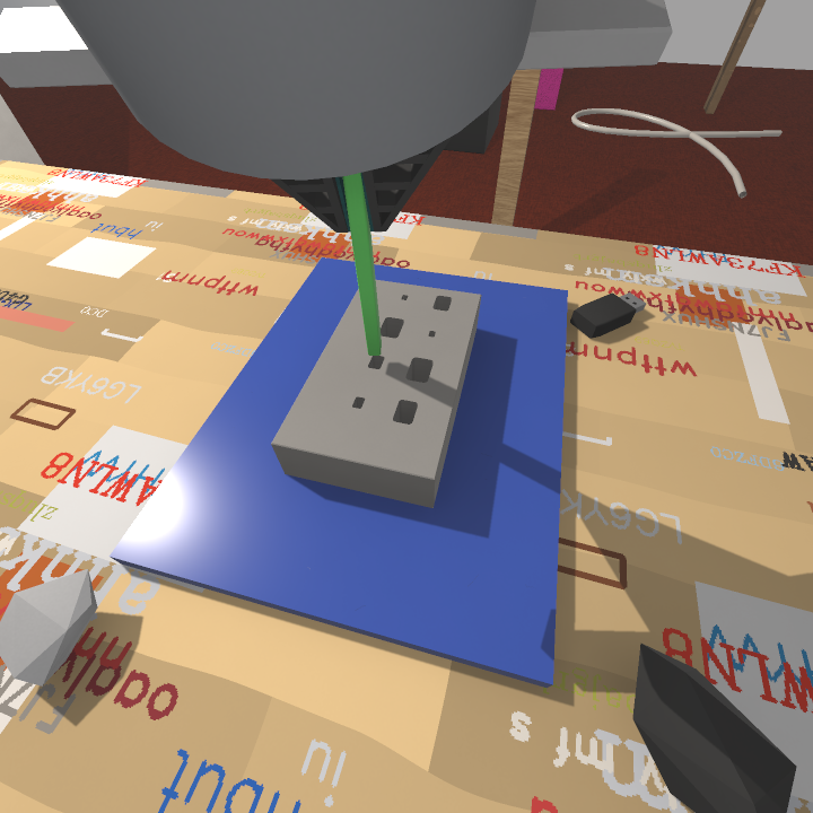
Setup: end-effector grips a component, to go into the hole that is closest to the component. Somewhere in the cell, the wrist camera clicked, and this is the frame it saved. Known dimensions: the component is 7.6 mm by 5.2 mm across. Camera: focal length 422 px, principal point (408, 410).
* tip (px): (374, 348)
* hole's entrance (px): (376, 362)
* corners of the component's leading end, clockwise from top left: (369, 340), (381, 340), (380, 355), (367, 355)
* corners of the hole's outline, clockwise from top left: (373, 354), (385, 356), (379, 369), (367, 367)
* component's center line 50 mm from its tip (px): (362, 240)
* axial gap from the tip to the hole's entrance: 7.9 mm
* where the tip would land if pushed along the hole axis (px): (376, 362)
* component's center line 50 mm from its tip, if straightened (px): (362, 227)

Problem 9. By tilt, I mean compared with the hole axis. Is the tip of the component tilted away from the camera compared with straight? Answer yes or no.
yes

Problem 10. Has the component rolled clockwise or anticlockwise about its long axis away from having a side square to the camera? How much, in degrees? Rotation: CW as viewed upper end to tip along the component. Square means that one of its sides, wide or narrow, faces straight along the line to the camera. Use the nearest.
clockwise, 9°

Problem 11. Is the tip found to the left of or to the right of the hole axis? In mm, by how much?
0.0 mm

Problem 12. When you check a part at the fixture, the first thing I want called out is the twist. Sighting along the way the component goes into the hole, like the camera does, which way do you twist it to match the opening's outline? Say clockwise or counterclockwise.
clockwise
